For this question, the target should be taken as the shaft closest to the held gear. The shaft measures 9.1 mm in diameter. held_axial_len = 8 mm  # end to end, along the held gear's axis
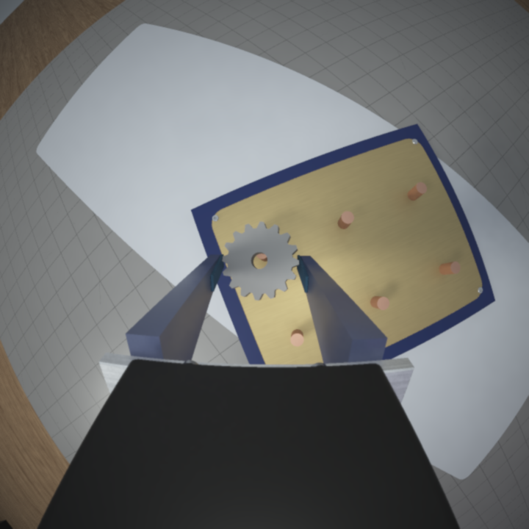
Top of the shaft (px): [262, 252]
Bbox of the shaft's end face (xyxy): [255, 245, 268, 259]
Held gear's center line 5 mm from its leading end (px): [260, 260]
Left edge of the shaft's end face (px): [255, 252]
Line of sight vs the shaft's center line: 10 degrees
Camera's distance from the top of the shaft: 19.6 cm

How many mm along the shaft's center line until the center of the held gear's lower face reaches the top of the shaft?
Can't tell exactly when looking along the axis: roughly 0 to 20 mm. A look from the side would help.
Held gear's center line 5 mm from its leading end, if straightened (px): [260, 260]
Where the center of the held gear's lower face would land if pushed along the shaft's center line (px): [262, 262]

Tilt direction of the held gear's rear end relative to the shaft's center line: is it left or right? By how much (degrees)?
Left, 2 degrees

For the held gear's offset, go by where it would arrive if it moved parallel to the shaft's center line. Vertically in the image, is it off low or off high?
Low

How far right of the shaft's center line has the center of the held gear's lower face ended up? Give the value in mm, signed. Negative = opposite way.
0.1

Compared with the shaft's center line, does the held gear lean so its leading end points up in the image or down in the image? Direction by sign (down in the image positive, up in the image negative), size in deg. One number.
0

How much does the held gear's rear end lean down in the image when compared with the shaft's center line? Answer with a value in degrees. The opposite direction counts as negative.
0
